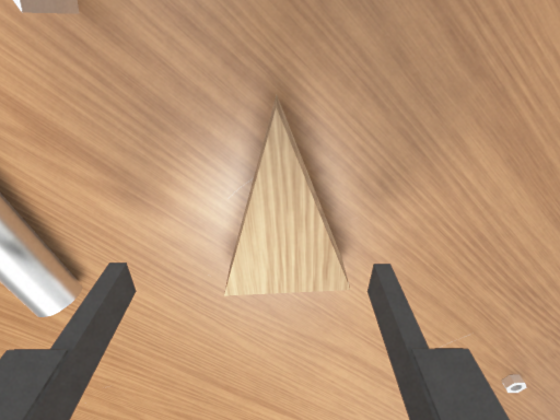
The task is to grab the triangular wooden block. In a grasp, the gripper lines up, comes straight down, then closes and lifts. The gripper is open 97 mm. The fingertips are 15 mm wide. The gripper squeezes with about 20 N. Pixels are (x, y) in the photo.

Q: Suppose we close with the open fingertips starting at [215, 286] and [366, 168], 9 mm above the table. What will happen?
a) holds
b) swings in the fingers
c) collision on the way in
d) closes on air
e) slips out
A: a
